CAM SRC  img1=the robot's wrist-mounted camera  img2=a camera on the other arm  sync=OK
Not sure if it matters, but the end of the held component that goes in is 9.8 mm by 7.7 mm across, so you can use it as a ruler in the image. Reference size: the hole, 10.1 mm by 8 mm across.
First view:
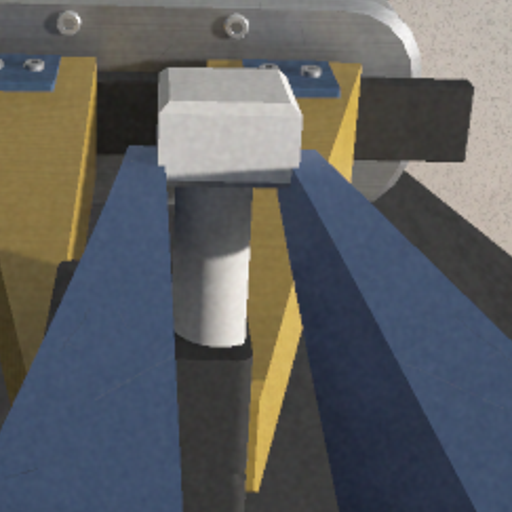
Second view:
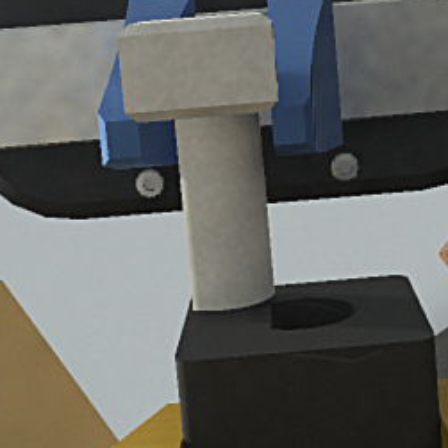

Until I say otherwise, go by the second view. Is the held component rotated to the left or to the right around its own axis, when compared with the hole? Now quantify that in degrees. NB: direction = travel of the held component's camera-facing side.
0°
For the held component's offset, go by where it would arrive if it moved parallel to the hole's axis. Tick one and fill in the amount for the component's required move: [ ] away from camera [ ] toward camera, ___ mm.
Toward camera, 5.3 mm
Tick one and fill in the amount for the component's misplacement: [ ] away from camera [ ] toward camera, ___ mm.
Away from camera, 5.3 mm
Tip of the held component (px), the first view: [216, 322]
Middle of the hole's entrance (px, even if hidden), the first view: [147, 305]
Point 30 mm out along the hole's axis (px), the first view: [153, 49]
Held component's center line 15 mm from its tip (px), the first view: [221, 194]
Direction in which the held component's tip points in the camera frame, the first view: [-0.02, 0.96, 0.28]
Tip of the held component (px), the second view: [224, 296]
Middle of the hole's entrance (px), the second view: [302, 313]
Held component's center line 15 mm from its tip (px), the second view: [210, 144]
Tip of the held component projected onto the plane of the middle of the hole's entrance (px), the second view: [225, 305]
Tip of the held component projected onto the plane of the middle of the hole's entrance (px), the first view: [215, 330]
